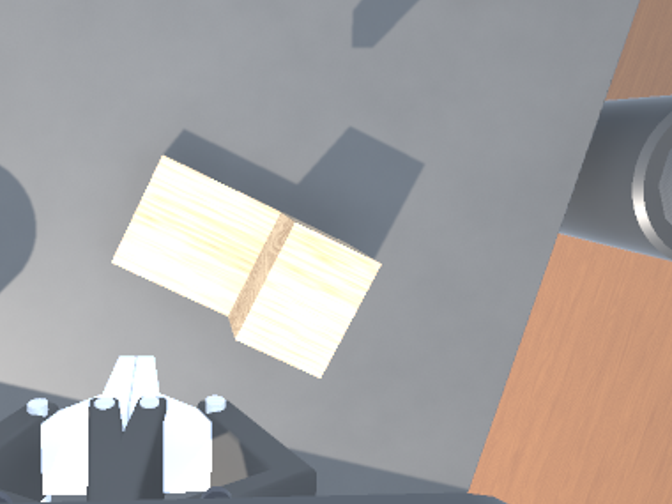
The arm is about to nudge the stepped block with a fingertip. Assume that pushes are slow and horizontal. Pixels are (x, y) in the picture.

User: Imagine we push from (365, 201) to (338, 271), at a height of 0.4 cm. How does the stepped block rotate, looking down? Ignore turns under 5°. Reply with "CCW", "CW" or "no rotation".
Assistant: CW
